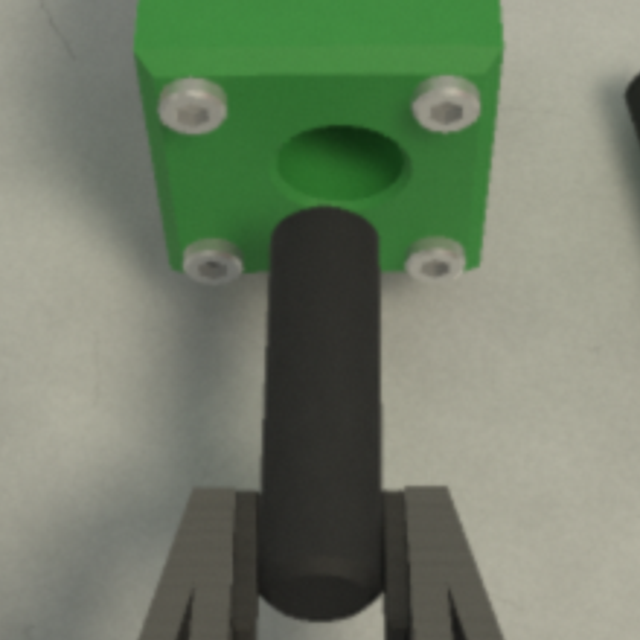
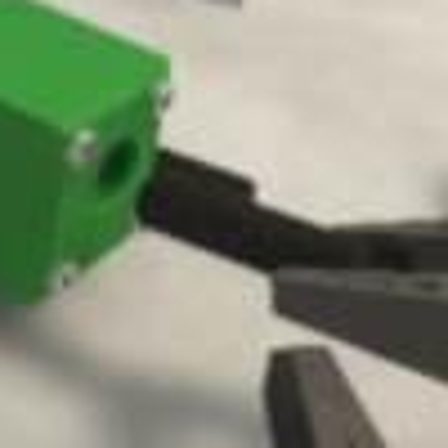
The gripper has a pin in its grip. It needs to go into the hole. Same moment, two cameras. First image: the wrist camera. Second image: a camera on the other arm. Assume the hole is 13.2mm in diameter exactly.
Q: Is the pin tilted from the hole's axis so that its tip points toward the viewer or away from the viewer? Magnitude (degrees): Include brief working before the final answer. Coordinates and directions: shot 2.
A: If it were straight, the pin would be seen about 67° from end-on
It's seen about 64° from end-on
Its rear end leans 67 - 64 = 3° toward the viewer, so its tip points away from the viewer
Answer: away, 3°
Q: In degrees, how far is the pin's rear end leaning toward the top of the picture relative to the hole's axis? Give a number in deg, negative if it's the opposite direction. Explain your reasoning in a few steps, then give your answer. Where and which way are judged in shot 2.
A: Tip at [148, 196]
30 mm back along its center line: [298, 252]
If it were straight, that would be at [296, 267]
The difference has a component of 14.2 px toward the top of the picture
At about 6.02 px/mm, that's 14.2 / 6.02 = 2.4 mm
Its rear end leans asin(2.4 / 30) = 5° that way, so its tip points toward the bottom of the picture
Answer: 5
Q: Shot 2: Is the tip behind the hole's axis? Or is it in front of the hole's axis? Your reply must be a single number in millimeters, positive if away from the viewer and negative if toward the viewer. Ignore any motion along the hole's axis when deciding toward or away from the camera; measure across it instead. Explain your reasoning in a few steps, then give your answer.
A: Shot 2: tip at [148, 196], hole at [115, 174]
Shot 1: tip at [325, 234], hole at [340, 170]
Let g be the gap along the axis, d the offset away from shot 2's camera, and s the offset downward in shot 2
s ≈ 0.9 mm
In shot 2 it looks 6.9 mm out along the axis: 0.91 g + 0.41 d = 6.9
In shot 1 it looks -1.6 mm across the axis (right is positive): 0.83 d - 0.56 s = -1.6
Solving: g = 8.2 mm, d = -1.3 mm
Answer: -1.3
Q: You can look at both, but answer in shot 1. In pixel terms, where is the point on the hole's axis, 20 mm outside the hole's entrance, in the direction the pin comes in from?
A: [341, 333]
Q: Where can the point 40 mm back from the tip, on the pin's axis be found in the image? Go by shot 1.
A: [319, 582]
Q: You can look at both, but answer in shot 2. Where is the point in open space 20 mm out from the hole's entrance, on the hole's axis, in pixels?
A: [209, 219]
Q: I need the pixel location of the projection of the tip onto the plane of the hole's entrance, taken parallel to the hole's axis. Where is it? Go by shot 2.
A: [110, 178]
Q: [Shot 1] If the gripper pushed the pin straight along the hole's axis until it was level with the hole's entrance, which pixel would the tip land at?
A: [325, 170]
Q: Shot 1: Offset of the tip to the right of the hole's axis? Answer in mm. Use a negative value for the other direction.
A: -1.6
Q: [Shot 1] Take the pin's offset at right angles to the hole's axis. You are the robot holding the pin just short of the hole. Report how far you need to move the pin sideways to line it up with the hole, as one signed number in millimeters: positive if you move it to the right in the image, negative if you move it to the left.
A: +1.6 mm
